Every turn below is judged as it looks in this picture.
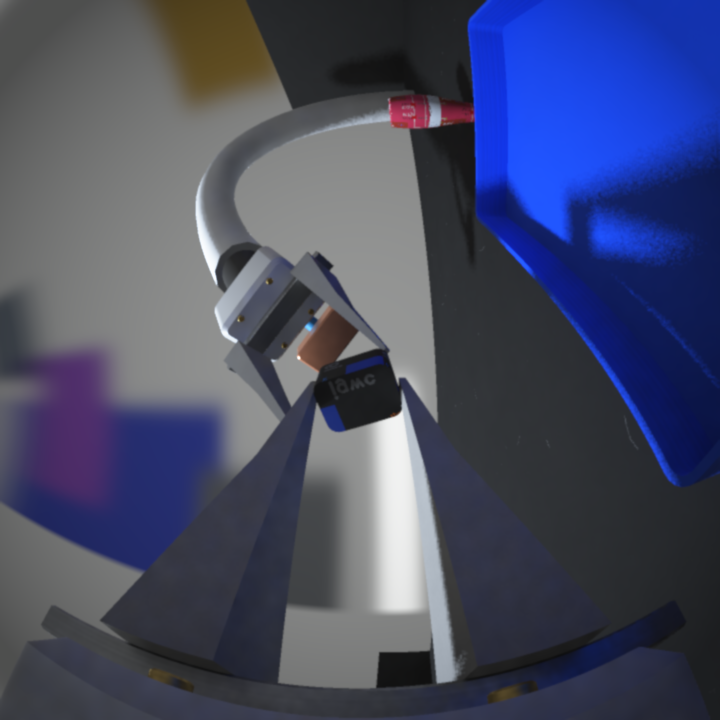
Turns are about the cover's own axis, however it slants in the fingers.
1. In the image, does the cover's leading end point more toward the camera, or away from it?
away
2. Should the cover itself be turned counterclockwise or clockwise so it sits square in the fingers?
clockwise
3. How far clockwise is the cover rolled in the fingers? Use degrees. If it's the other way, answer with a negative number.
-16.2
